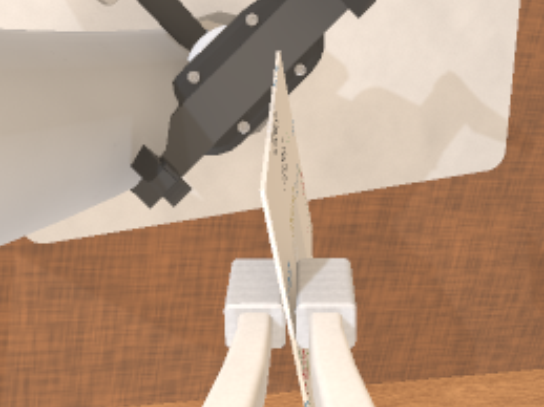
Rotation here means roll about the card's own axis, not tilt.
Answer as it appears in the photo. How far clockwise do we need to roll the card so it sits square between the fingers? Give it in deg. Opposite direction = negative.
+9

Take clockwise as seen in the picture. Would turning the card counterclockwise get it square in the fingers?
No

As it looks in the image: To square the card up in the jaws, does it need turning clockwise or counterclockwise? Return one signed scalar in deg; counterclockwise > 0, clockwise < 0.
-9
